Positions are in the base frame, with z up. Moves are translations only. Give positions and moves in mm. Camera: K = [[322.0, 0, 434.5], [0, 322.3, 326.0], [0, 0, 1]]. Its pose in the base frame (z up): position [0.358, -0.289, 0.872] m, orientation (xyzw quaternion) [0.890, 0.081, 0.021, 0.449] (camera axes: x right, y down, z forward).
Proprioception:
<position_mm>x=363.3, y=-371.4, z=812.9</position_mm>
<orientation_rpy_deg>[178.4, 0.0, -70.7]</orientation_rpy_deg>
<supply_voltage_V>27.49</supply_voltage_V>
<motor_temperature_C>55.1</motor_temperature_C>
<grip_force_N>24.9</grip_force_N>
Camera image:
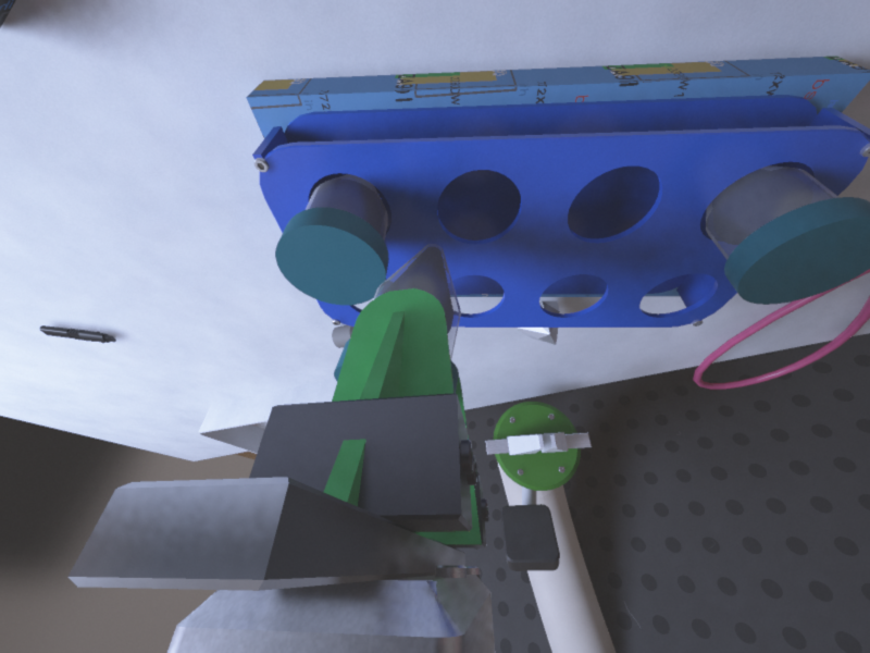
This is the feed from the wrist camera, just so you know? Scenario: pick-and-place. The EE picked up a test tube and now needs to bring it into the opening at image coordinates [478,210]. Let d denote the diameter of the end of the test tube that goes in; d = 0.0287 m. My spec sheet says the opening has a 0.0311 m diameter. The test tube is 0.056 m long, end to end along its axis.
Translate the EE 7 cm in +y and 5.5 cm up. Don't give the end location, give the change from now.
x=0.0, y=70.0, z=55.0
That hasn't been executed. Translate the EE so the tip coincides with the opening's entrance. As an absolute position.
x=377.8, y=-360.1, z=800.3
